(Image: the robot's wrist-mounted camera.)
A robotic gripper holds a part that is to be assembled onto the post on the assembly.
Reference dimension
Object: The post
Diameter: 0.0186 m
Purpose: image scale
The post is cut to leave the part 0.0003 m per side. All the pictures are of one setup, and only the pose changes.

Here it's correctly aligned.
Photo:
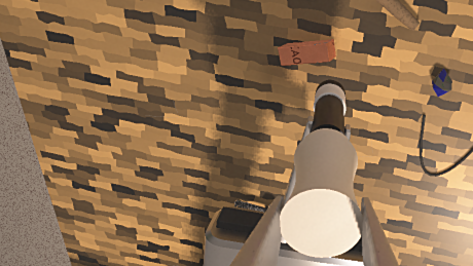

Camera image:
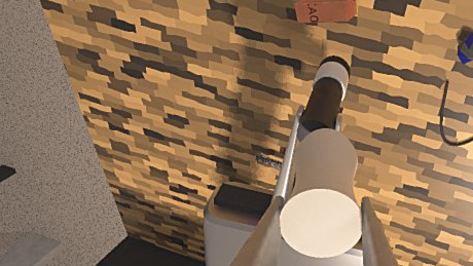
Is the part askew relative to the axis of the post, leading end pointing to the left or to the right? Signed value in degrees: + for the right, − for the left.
-4
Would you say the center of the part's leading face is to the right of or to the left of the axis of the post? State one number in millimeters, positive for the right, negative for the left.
8.5
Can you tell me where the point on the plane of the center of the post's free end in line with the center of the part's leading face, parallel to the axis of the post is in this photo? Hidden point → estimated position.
(330, 138)

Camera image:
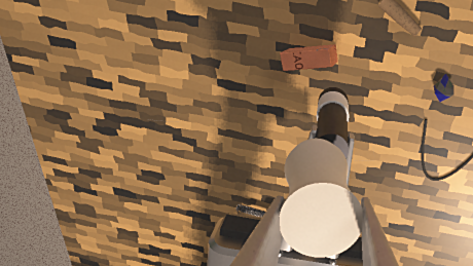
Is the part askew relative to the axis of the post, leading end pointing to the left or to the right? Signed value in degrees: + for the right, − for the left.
-5
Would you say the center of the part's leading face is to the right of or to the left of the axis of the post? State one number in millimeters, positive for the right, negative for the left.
-7.2
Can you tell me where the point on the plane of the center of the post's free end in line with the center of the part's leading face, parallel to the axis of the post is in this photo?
(317, 151)

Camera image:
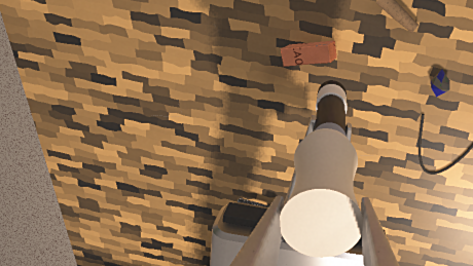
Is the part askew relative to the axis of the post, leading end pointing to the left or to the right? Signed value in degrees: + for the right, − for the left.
0
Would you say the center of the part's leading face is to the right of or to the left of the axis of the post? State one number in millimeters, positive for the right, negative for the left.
-1.1
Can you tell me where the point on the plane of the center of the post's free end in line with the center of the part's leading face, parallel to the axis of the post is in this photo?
(327, 133)

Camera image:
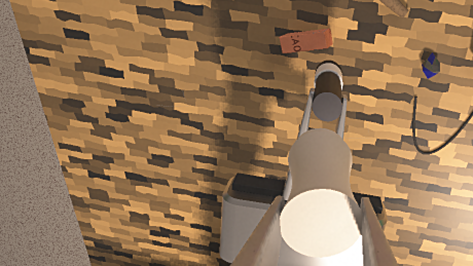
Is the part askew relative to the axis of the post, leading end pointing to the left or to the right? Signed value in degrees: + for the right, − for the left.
-2
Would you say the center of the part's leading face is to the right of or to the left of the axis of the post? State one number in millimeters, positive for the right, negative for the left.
-2.3
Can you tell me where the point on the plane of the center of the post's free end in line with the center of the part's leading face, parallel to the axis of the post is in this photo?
(323, 113)

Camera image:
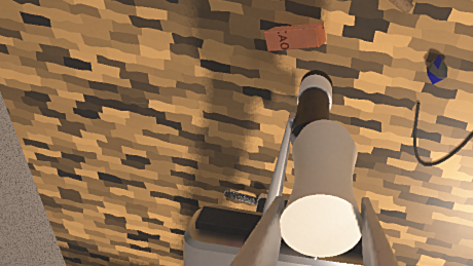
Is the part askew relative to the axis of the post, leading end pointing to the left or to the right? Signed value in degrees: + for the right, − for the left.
-1
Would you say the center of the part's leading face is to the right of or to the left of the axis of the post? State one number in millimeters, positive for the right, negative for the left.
7.9
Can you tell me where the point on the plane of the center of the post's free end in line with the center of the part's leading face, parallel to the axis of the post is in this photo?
(325, 140)

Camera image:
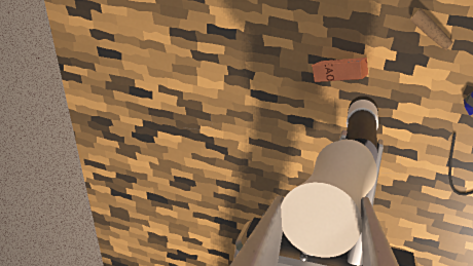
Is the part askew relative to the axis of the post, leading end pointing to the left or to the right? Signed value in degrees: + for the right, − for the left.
7
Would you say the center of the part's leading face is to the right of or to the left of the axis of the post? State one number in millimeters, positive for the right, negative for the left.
-5.4
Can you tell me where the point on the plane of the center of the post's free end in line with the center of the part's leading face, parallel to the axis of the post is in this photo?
(350, 154)
